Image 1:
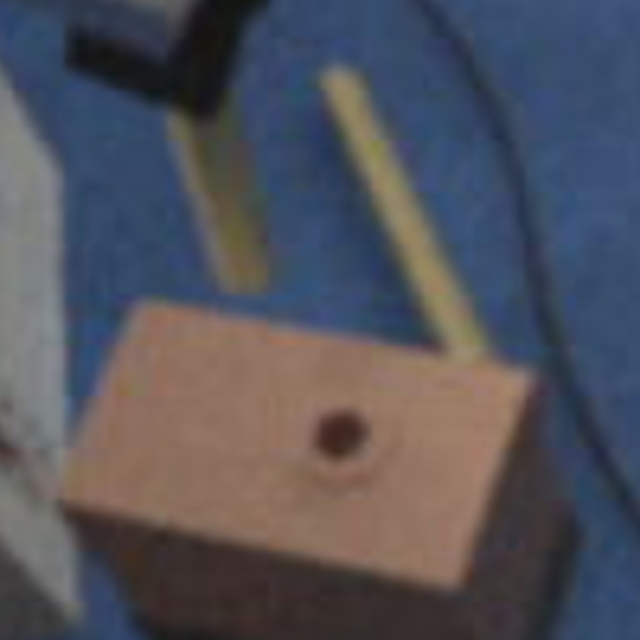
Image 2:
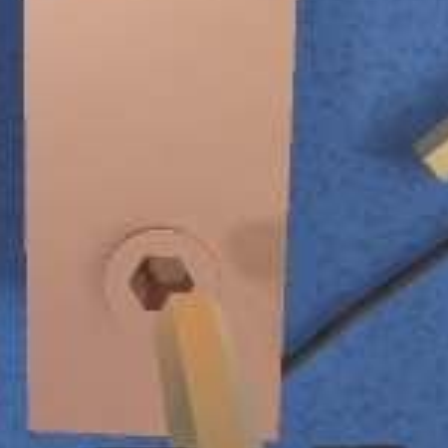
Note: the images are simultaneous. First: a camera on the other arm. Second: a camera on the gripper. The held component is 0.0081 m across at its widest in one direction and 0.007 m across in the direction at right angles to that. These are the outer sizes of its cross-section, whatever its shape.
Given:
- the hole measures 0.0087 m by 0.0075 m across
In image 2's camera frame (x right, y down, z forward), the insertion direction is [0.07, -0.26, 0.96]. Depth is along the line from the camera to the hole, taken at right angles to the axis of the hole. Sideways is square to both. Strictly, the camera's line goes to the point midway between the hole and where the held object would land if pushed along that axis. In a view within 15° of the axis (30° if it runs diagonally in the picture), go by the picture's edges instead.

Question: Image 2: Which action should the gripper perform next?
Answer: Tilt the held component's tail end 6 degrees to the left, pivoting on its tip. Turn it 3 degrees clockwise, as seen from its tail end. Shift the held component 4 mm to the left and 8 mm away from the viewer. Then slide it straight in.
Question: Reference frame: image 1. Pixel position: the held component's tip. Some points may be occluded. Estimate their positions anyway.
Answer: (250, 276)
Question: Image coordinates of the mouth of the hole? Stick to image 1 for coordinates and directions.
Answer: (341, 434)
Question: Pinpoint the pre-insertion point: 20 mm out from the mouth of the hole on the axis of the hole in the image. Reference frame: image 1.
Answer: (306, 351)
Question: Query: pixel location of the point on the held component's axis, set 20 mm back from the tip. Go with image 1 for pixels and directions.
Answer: (215, 159)
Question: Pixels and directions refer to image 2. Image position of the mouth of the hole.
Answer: (161, 283)
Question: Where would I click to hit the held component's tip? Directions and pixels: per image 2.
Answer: (190, 321)
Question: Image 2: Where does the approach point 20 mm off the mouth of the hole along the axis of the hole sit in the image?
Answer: (153, 351)
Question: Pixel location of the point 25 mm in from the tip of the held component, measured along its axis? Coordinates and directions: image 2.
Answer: (214, 435)
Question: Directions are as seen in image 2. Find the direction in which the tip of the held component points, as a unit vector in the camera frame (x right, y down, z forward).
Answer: [-0.05, -0.25, 0.97]
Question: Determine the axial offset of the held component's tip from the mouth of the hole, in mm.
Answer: 28 mm
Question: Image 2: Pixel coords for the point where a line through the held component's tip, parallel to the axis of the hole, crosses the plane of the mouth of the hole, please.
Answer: (196, 229)
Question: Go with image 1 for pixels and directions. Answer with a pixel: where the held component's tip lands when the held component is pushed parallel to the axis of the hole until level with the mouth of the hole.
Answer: (302, 398)
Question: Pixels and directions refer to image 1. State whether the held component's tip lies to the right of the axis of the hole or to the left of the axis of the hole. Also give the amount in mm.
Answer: left, 3 mm
